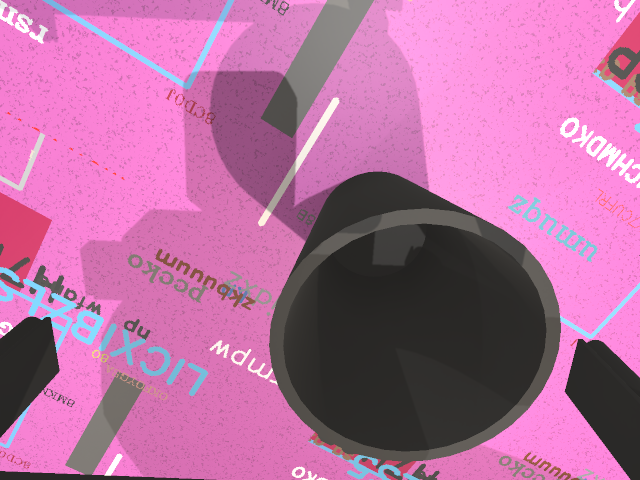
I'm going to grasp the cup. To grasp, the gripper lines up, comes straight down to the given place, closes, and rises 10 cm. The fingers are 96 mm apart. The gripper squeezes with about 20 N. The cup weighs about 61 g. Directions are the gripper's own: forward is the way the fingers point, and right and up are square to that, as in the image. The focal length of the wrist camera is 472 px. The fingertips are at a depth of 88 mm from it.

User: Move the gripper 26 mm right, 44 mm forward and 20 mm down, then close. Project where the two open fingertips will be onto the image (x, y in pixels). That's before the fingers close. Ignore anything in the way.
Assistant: (236, 326) and (569, 340)

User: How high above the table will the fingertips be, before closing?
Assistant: 77 mm

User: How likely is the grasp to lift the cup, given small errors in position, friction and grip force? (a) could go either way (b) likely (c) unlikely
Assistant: b

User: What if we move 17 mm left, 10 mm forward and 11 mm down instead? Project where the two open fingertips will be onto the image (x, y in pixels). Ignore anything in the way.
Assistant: (8, 361) and (457, 379)

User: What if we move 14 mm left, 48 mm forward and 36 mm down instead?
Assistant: (112, 358) and (424, 370)

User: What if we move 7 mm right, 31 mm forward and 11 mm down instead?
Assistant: (152, 315) and (527, 331)

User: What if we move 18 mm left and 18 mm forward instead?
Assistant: (19, 297) and (452, 315)
